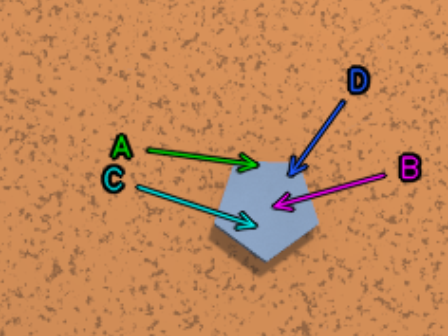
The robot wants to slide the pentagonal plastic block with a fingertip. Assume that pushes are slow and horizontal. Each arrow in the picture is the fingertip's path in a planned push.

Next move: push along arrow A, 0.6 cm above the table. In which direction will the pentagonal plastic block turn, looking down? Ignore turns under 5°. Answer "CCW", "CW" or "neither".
CW
